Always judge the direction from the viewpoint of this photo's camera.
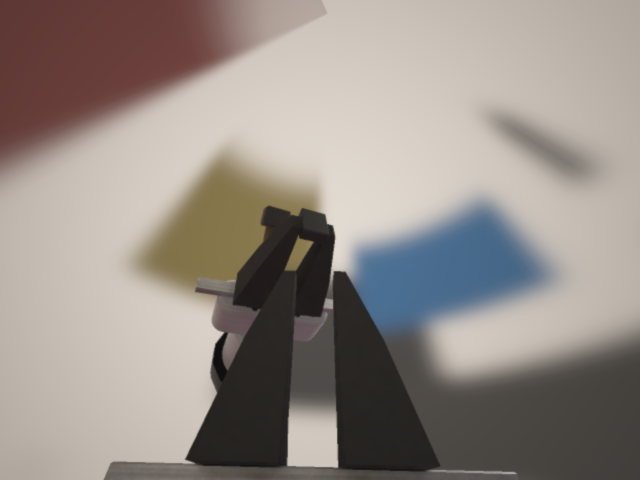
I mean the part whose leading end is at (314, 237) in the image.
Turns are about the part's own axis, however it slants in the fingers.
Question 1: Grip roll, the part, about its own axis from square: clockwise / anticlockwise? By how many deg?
0.0°
